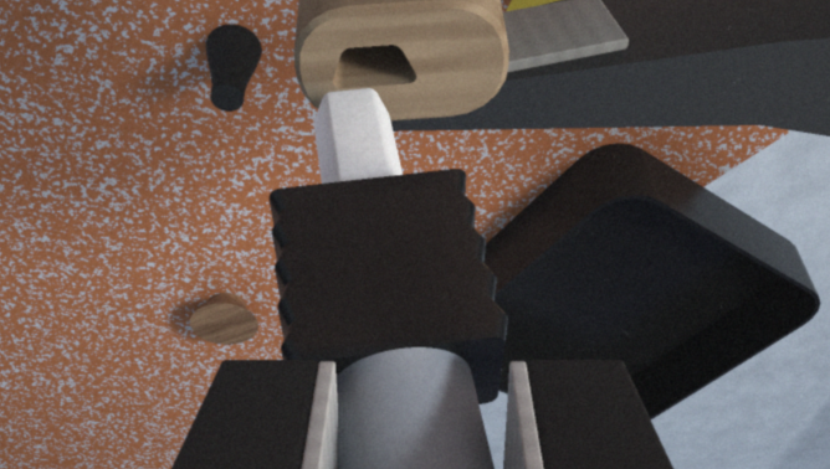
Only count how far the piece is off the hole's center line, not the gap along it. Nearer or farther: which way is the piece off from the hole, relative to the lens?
Farther
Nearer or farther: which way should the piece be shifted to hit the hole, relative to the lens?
Nearer
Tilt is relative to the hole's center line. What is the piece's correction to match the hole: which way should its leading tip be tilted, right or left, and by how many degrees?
Right, 7.4 degrees
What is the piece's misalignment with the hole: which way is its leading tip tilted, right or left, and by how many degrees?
Left, 7.4 degrees
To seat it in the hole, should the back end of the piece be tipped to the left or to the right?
left
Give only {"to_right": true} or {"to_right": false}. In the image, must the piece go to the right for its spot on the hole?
{"to_right": true}
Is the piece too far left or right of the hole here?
left
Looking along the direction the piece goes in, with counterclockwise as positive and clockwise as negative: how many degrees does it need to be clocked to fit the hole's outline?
3.3°
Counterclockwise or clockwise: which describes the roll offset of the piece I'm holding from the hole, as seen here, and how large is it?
Clockwise, 3.3°.
